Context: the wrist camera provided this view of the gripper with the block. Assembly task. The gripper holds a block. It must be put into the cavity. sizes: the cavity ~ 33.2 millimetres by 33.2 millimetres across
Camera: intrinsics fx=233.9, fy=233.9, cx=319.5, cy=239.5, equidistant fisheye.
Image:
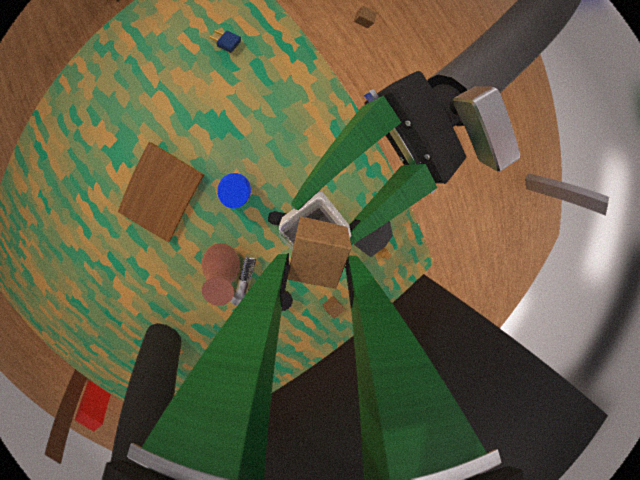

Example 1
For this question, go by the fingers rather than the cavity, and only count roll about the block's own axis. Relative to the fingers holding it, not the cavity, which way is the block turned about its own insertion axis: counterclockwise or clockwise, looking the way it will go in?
Clockwise

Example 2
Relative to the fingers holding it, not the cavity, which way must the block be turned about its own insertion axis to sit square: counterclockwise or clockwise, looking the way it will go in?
Counterclockwise

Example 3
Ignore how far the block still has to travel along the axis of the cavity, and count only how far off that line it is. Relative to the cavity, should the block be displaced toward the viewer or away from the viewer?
Away from the viewer

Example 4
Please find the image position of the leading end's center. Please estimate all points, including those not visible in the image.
(318, 241)

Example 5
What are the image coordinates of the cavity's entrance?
(314, 239)

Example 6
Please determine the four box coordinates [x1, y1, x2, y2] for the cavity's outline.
[281, 207, 348, 266]

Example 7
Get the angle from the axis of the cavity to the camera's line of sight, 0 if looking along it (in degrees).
30

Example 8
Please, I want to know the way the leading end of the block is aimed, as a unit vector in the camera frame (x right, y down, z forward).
[0.01, -0.50, 0.87]

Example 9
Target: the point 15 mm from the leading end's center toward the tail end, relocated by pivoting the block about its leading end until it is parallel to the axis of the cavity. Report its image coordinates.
(318, 254)

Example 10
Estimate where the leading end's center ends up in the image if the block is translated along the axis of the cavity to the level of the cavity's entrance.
(318, 231)
